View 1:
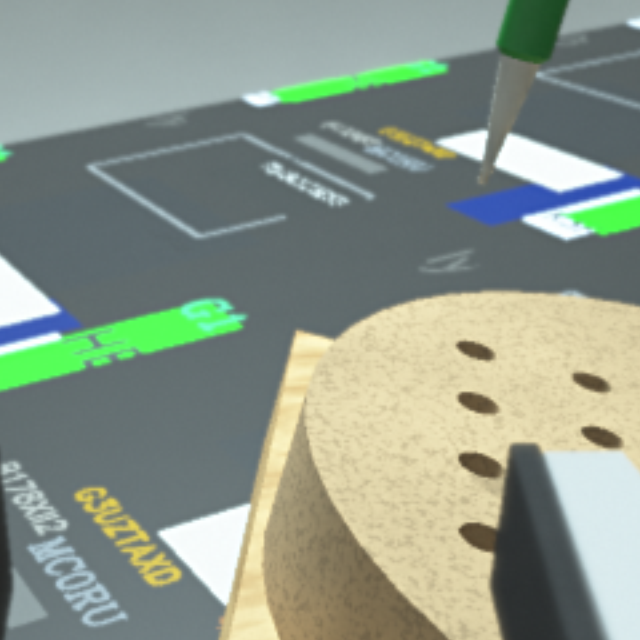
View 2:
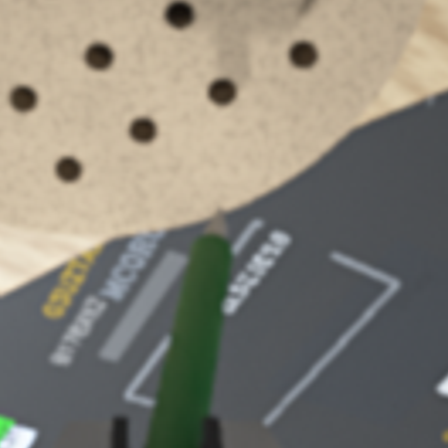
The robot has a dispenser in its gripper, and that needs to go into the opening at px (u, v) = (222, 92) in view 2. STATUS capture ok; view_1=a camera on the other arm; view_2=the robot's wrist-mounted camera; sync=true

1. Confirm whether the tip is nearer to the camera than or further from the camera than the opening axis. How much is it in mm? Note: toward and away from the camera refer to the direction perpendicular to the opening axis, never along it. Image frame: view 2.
Further, 15.2 mm
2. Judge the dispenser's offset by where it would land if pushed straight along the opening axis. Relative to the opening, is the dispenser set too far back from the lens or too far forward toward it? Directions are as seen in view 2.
Too far back from the lens, 15.2 mm.
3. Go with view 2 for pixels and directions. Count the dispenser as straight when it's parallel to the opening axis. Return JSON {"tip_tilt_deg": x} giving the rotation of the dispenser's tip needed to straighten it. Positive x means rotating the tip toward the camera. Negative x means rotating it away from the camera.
{"tip_tilt_deg": -3}
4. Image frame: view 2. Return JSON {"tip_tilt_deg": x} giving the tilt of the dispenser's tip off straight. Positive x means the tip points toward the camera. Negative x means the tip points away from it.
{"tip_tilt_deg": 3}
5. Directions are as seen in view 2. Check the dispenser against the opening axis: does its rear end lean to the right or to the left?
Left
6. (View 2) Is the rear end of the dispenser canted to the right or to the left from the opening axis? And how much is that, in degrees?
Left, 6 degrees
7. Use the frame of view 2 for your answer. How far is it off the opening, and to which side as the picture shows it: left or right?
2.6 mm to the left
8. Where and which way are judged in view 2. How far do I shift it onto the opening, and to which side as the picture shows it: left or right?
2.6 mm to the right
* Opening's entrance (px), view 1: (481, 464)
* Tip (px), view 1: (481, 183)
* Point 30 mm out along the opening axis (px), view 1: (549, 289)
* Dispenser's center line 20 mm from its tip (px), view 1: (525, 43)
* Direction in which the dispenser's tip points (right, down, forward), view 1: [-0.23, 0.88, 0.42]
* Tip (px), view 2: (220, 208)
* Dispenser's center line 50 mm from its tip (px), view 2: (193, 348)
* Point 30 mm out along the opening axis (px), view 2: (225, 124)
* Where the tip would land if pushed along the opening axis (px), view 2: (216, 151)
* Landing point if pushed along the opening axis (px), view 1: (401, 418)
